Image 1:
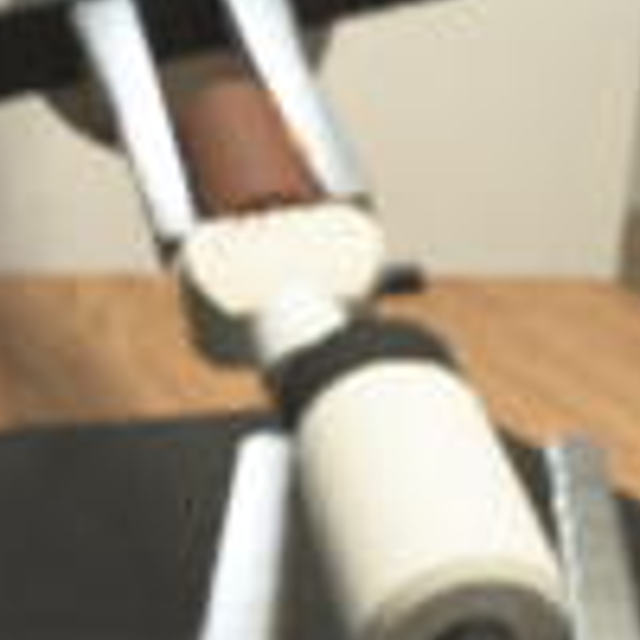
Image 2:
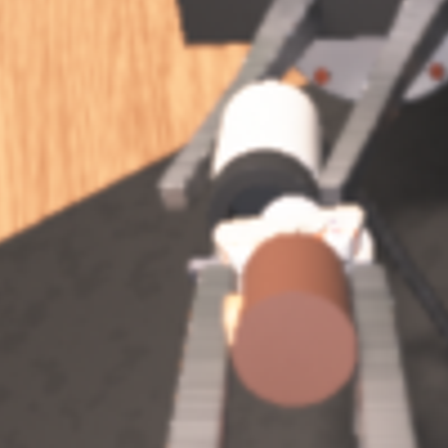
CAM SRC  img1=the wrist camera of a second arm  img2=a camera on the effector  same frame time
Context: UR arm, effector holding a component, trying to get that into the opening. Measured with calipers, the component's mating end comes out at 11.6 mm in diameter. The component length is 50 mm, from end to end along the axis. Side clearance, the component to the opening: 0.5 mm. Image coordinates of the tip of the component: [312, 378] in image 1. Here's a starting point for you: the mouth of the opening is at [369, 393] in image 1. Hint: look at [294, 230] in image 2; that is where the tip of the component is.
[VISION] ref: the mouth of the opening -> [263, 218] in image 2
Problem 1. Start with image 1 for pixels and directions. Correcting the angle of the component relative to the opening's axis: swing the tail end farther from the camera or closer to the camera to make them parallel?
Farther
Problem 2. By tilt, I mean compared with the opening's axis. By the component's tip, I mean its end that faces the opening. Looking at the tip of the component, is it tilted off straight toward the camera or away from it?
Away
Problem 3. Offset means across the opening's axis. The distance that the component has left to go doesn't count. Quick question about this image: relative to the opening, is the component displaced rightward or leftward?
It's displaced leftward.
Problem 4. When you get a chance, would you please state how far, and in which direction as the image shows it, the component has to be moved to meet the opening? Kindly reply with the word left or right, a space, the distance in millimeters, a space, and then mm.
right 5.3 mm
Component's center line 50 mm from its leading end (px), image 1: [231, 133]
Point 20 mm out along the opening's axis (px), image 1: [334, 303]
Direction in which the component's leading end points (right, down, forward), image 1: [0.25, 0.57, -0.78]
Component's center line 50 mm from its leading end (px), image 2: [294, 349]
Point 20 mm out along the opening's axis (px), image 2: [258, 275]
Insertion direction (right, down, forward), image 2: [0.04, -0.35, 0.94]
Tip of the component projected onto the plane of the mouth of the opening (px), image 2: [294, 216]
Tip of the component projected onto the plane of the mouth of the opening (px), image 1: [320, 402]
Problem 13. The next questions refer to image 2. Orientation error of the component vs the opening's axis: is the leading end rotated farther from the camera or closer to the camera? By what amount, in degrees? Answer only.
Farther, 10 deg
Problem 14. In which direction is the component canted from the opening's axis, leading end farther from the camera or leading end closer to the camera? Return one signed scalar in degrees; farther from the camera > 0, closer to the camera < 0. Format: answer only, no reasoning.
10
